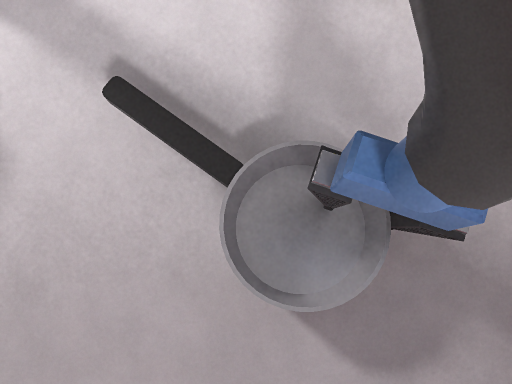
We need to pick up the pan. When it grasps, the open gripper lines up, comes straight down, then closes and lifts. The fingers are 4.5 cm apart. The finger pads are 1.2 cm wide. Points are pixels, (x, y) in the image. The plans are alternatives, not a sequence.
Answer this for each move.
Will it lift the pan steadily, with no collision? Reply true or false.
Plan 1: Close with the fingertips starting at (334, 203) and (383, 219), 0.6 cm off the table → false
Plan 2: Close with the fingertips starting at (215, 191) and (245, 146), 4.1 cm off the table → false
